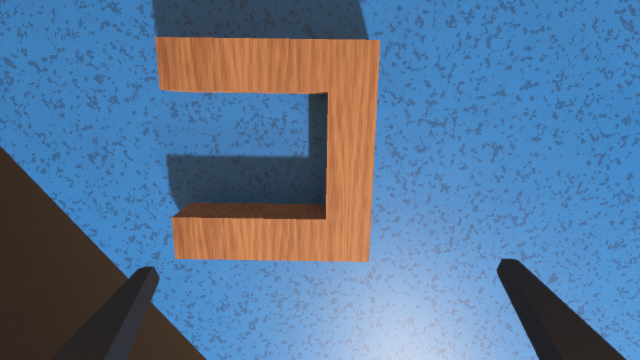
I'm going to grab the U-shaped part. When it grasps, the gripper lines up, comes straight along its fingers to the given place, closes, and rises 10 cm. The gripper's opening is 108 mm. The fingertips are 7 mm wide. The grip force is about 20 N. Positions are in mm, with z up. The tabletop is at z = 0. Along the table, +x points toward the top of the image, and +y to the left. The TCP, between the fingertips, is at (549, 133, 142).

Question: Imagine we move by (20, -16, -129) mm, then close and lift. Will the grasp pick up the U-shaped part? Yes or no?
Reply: Yes

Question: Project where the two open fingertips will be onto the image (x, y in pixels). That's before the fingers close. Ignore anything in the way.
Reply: (269, 152) and (426, 147)

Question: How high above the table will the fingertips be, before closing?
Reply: 13 mm

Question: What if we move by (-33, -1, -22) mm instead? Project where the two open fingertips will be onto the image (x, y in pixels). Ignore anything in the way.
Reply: (195, 319) and (462, 314)

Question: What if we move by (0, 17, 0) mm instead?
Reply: (102, 271) and (443, 264)

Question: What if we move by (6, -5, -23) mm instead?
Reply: (197, 226) and (481, 219)
